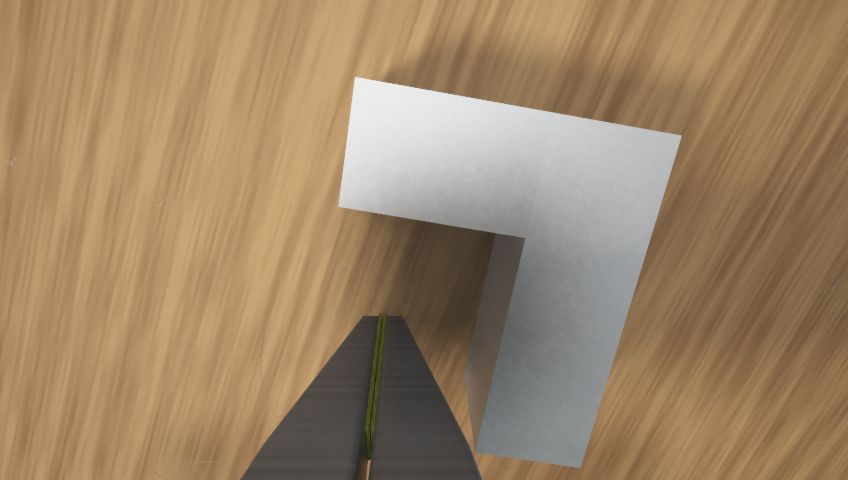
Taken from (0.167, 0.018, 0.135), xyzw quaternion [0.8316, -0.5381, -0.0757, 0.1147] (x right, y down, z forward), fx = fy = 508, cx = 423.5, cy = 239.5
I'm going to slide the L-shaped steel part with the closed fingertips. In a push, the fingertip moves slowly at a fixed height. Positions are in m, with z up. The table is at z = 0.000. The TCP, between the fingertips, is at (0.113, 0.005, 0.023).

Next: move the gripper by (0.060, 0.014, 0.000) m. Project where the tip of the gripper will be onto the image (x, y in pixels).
(434, 62)

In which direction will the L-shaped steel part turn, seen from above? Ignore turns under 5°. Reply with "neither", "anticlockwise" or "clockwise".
clockwise
